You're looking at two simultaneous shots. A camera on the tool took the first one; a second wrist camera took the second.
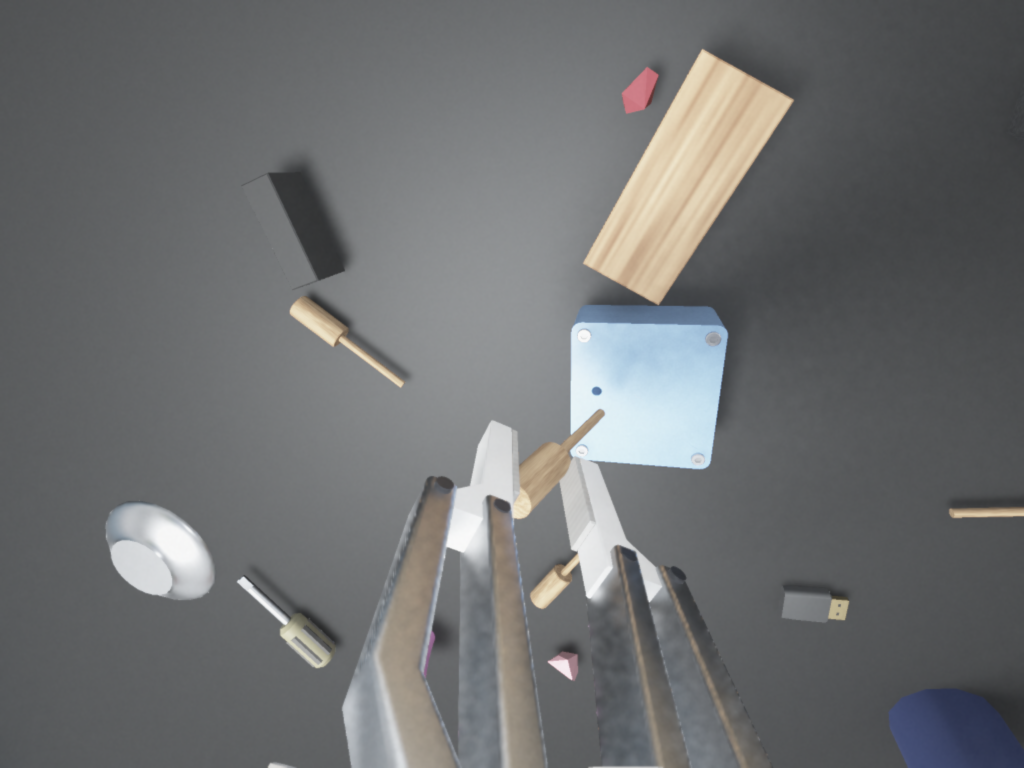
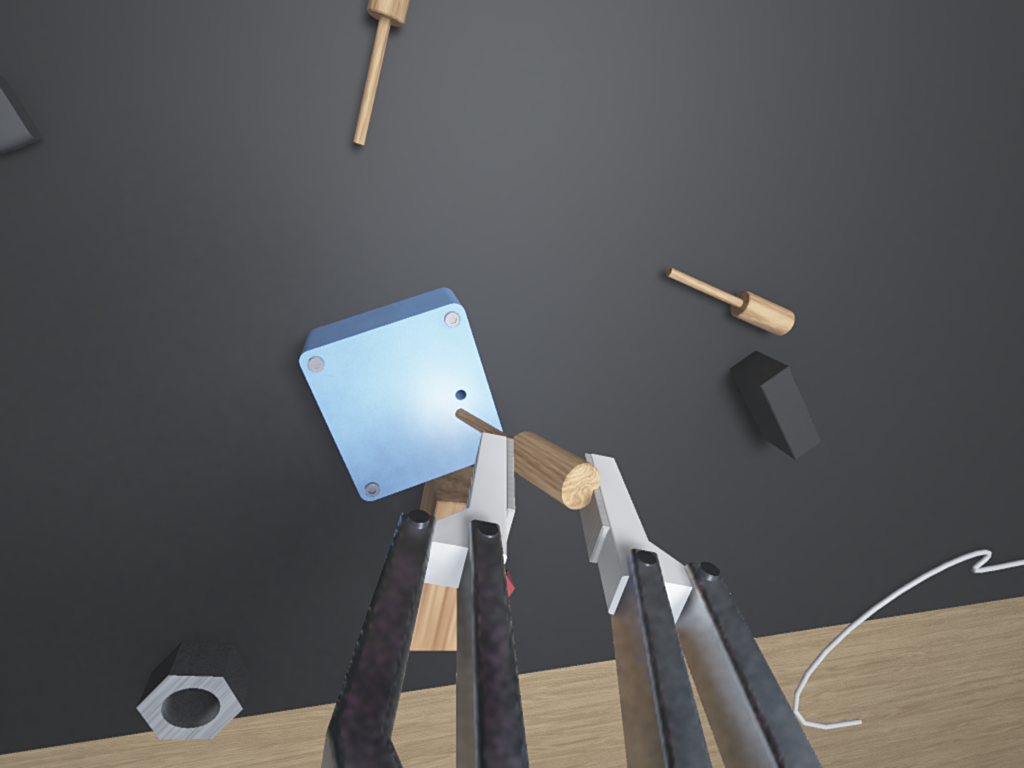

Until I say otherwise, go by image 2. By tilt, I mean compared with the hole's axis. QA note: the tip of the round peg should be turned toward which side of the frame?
Right
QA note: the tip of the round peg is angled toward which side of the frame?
Left
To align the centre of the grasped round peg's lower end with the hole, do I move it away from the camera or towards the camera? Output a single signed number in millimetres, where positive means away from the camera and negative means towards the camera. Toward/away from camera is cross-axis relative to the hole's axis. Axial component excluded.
1.5
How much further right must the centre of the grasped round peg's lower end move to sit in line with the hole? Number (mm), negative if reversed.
2.9
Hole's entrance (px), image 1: (596, 391)
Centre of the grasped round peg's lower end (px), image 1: (600, 413)
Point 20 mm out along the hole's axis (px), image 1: (593, 410)
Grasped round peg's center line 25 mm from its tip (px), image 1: (575, 438)
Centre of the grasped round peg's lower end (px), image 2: (460, 413)
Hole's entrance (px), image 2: (460, 395)
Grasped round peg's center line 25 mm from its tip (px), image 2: (494, 434)
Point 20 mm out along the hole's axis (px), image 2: (468, 415)
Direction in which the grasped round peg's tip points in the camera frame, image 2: [-0.53, -0.23, 0.81]
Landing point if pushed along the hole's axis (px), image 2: (452, 394)
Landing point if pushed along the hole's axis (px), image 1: (603, 394)
